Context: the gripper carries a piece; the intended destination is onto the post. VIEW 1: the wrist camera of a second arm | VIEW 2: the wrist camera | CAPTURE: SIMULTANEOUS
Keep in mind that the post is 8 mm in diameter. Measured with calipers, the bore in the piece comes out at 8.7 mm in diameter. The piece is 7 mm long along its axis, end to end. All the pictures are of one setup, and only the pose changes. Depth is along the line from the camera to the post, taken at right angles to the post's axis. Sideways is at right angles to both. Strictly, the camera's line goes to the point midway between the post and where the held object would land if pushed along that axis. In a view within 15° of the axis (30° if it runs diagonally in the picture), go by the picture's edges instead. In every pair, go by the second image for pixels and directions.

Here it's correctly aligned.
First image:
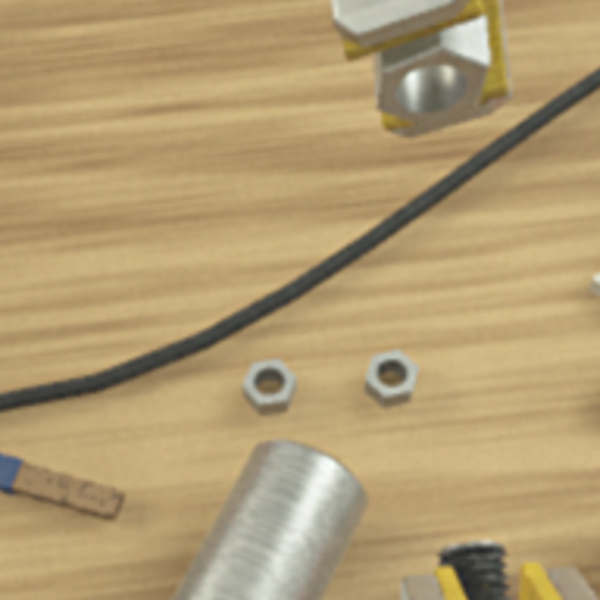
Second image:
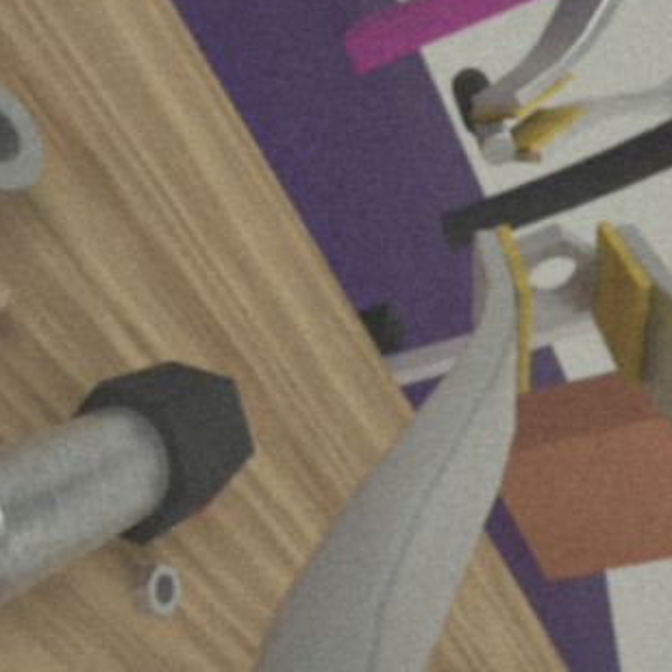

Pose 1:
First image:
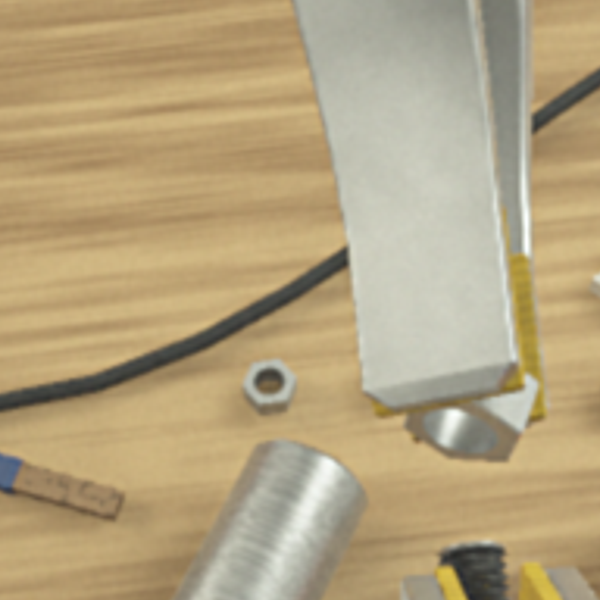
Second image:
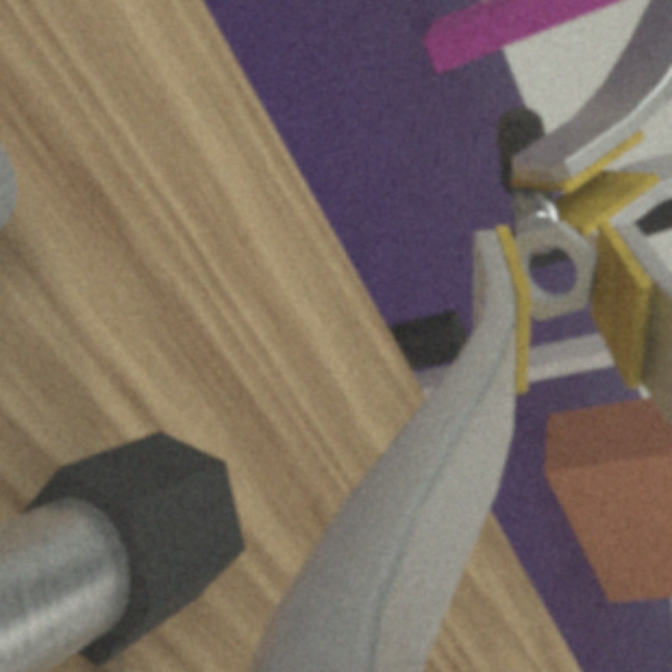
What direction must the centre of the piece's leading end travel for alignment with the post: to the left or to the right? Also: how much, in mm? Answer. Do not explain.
1.7 mm left
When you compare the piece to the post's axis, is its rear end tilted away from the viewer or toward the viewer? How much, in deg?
21.5 degrees toward
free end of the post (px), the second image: (538, 233)
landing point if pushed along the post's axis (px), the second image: (548, 232)
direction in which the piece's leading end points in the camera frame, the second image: [0.38, -0.10, 0.92]
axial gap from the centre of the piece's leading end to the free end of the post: 13.2 mm

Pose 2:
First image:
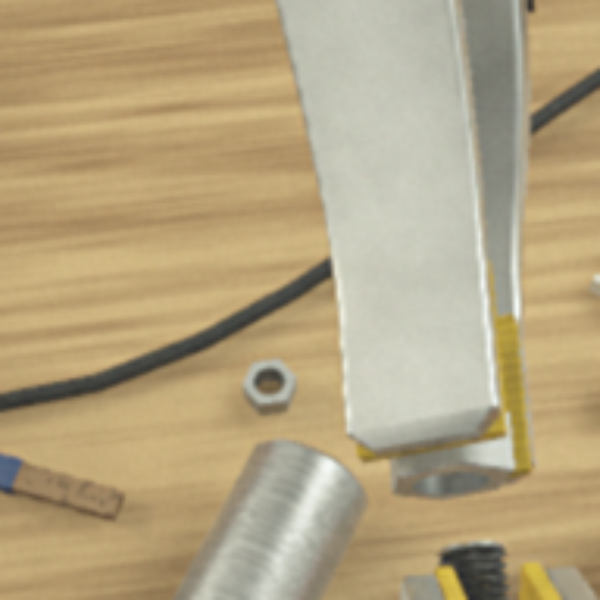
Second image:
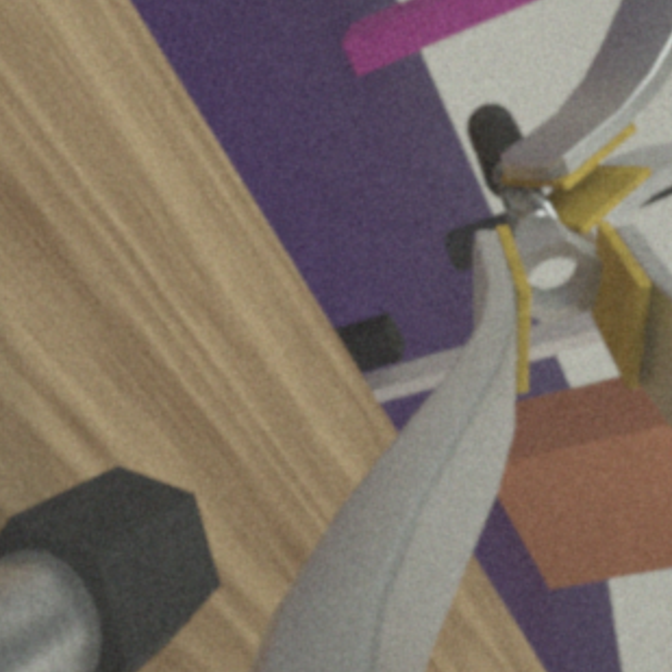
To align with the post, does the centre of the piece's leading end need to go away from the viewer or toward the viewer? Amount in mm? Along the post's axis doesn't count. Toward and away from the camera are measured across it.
1.5 mm toward
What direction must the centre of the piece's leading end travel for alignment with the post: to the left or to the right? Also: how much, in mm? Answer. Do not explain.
0.6 mm right
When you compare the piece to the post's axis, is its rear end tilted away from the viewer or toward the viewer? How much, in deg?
0.0 degrees
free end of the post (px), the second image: (538, 233)
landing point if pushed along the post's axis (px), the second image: (538, 242)
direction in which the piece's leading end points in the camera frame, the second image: [-0.01, -0.42, 0.91]
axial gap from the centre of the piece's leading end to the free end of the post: 7.8 mm

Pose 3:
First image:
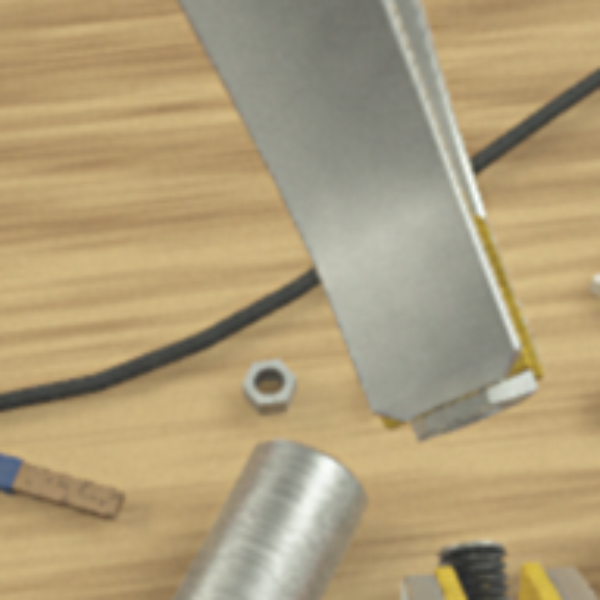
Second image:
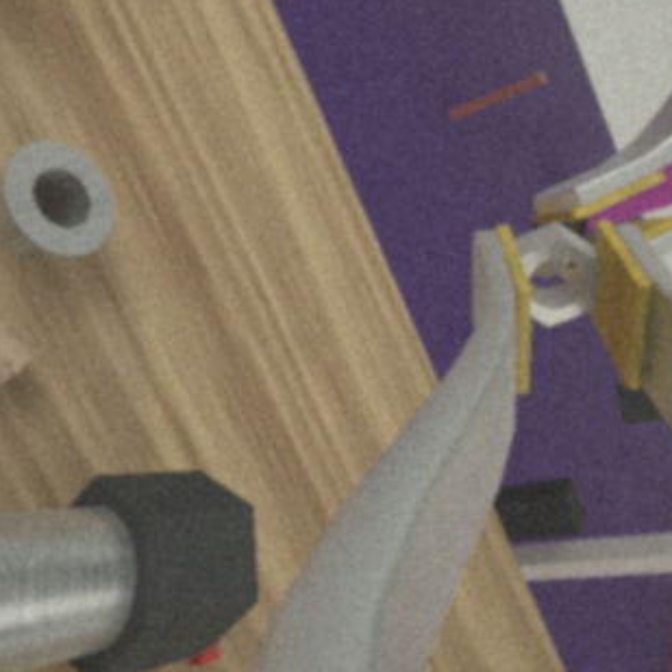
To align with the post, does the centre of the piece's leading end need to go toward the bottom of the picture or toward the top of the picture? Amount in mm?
2.3 mm down
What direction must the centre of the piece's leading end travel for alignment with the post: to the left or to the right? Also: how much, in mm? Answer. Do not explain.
1.8 mm left
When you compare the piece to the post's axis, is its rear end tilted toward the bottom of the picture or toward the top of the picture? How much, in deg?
12.4 degrees down
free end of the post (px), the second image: (545, 256)
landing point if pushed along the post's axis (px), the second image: (556, 244)
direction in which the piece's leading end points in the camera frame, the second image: [-0.01, -0.42, 0.91]
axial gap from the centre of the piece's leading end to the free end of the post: 14.4 mm

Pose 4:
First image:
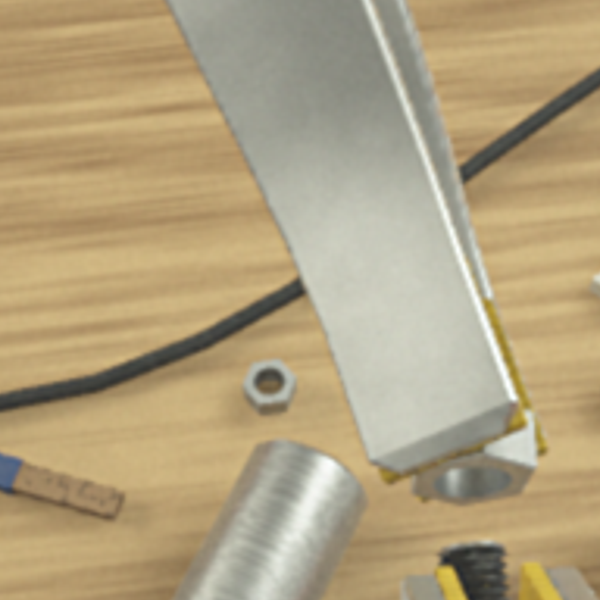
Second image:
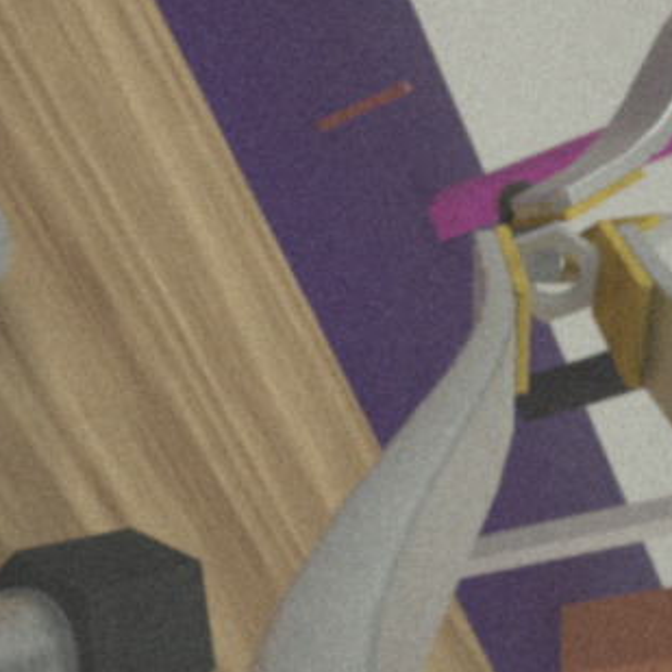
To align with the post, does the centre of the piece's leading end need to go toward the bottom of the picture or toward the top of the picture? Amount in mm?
1.1 mm down
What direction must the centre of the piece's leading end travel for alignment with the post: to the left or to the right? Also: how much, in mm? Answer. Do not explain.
1.4 mm left
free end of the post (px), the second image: (540, 262)
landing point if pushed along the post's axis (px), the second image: (548, 256)
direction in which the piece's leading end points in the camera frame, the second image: [0.23, -0.20, 0.95]
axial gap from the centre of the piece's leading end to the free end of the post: 7.1 mm

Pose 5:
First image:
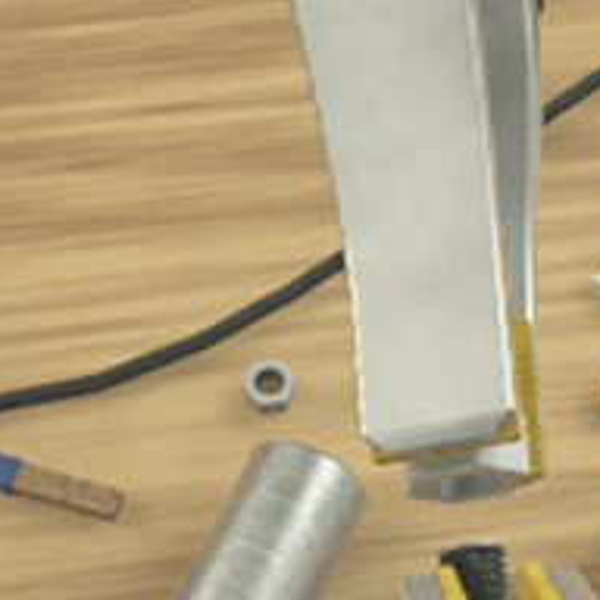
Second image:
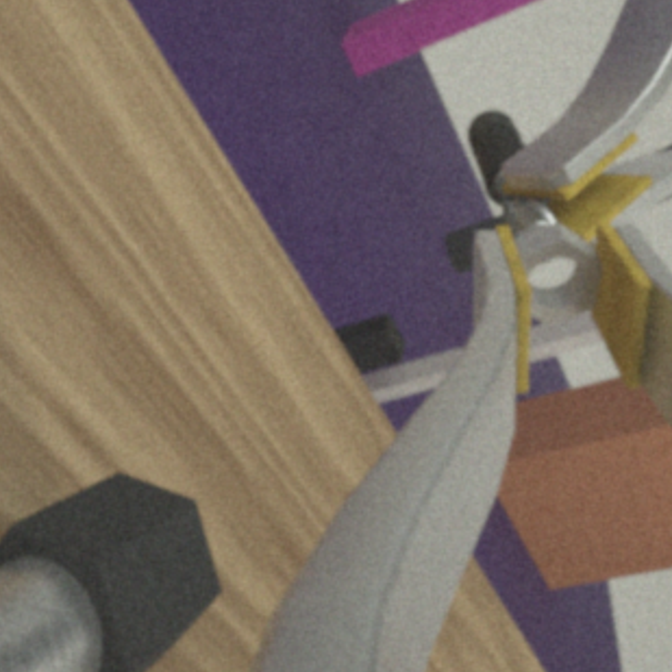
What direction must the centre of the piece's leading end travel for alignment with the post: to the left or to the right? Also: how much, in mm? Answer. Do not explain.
0.1 mm right
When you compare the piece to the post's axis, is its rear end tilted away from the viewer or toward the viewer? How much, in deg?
0.2 degrees toward
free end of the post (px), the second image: (540, 244)
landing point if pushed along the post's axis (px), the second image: (539, 244)
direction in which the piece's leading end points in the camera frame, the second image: [-0.01, -0.42, 0.91]
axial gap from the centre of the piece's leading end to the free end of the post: 7.2 mm
